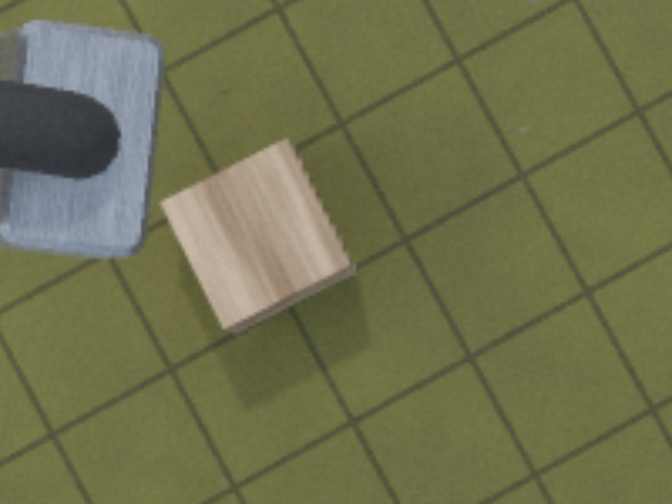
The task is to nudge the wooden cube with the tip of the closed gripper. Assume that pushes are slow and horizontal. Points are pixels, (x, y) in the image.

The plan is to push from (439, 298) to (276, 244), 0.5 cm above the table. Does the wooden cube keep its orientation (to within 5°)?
Yes.
